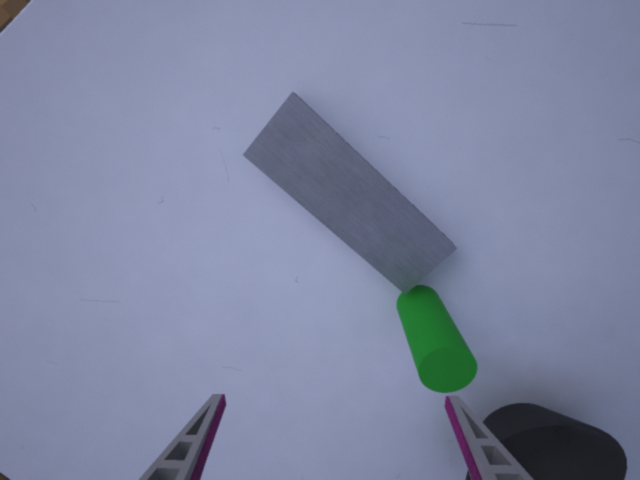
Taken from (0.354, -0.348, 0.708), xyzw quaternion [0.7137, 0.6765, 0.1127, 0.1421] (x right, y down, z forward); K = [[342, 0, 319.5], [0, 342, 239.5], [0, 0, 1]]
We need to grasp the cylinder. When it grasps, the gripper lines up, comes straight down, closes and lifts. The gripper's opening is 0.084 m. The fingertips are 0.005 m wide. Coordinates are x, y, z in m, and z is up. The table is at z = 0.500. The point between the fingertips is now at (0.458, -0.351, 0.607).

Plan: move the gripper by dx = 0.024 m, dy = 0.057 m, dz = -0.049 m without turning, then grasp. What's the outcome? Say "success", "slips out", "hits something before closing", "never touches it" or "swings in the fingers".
success

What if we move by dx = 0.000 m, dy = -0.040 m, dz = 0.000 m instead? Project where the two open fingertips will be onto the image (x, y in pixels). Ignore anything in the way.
(126, 401) and (340, 403)

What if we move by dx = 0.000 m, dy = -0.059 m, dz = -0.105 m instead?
(184, 279) and (307, 279)

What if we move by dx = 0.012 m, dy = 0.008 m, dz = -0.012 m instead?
(256, 398) and (453, 400)

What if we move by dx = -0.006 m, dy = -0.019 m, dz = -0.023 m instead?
(196, 348) and (385, 348)
